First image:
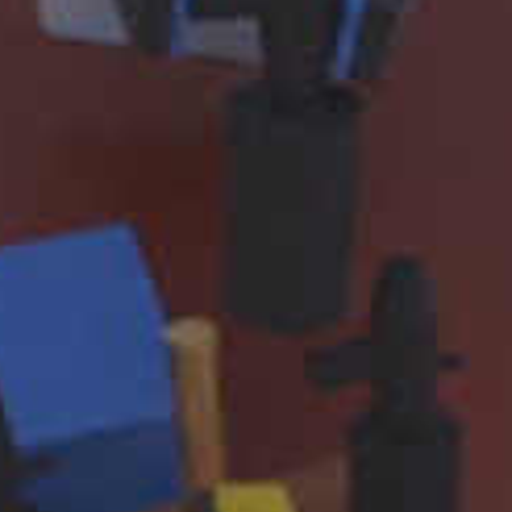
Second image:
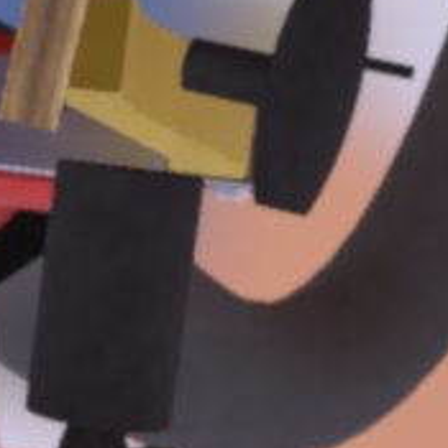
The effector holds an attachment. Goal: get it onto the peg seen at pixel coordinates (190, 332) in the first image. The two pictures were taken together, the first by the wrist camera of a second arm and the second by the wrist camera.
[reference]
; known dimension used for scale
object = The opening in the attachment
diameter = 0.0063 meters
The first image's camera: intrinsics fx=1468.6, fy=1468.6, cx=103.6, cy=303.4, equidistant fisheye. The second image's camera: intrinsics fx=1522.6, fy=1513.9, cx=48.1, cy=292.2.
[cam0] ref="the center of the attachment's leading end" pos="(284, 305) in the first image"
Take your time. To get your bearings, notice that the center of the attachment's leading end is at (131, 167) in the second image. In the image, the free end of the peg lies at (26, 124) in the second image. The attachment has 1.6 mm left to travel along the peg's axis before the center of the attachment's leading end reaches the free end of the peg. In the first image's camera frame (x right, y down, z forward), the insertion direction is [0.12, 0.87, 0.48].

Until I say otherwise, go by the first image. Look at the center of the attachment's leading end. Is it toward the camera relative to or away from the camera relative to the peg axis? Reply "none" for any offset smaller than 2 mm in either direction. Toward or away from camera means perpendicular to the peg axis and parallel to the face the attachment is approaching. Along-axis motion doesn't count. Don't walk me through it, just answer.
none

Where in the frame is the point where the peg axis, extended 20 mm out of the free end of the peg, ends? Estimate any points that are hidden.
(173, 169)

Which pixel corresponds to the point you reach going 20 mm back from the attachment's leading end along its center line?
(293, 139)

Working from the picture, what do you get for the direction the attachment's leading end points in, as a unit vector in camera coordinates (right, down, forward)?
[0.01, 0.88, 0.48]

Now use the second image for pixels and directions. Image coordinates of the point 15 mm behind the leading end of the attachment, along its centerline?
(110, 320)

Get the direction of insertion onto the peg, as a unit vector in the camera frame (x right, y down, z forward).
[0.23, -0.97, -0.11]

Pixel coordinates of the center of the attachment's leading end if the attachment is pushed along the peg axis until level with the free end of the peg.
(135, 151)

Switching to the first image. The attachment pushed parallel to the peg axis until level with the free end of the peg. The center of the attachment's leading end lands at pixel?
(285, 318)

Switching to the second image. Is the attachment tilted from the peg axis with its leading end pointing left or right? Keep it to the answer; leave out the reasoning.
Left

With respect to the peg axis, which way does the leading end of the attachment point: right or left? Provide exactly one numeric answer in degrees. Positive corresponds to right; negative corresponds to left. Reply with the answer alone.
-6
